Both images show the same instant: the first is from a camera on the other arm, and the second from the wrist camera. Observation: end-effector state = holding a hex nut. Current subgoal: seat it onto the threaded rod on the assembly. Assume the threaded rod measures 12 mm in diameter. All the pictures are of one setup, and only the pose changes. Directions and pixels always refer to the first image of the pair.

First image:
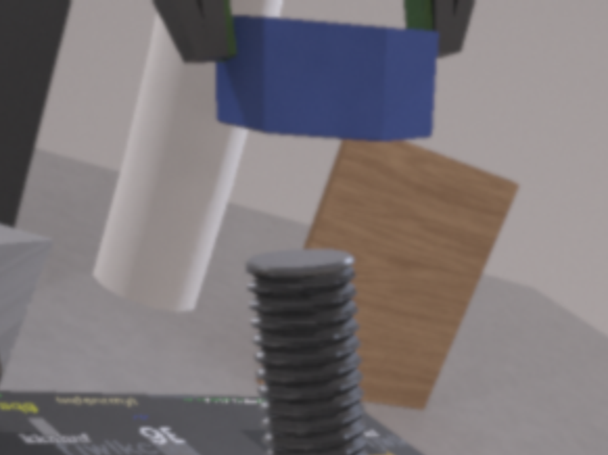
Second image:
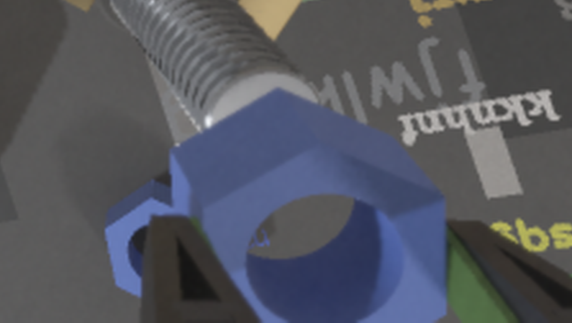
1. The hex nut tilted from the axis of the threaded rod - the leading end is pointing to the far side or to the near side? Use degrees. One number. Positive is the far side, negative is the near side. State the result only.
1
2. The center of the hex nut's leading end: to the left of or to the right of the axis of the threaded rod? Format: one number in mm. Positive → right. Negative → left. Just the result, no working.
4
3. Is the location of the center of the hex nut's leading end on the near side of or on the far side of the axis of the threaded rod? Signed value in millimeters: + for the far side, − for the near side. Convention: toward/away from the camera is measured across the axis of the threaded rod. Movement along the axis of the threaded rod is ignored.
1
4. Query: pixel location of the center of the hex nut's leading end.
(325, 130)
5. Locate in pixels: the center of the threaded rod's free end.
(299, 257)

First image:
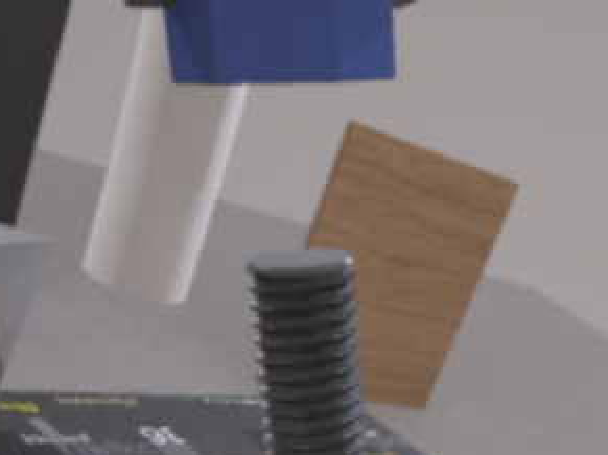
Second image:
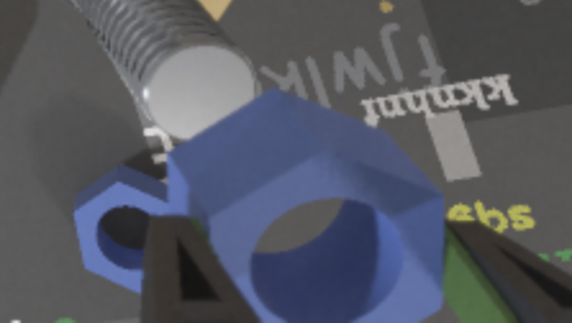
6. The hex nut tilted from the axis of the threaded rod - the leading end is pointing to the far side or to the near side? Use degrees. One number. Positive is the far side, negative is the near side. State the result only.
0
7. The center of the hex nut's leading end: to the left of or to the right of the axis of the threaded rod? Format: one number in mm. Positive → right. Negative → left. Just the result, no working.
0
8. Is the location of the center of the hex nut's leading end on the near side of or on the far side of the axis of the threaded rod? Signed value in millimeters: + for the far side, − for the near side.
0
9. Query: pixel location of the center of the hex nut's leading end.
(285, 82)
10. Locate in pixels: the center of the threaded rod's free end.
(299, 257)
